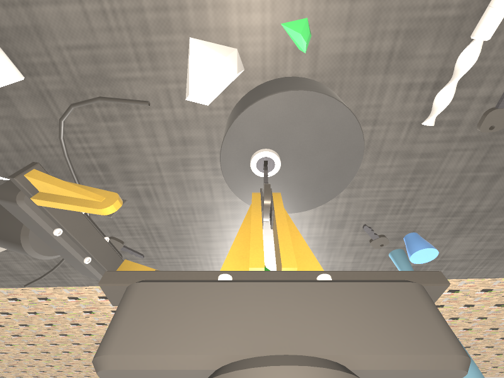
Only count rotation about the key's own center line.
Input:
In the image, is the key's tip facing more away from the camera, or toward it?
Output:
Away

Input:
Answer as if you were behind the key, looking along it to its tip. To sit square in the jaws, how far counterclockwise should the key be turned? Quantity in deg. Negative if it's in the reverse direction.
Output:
2
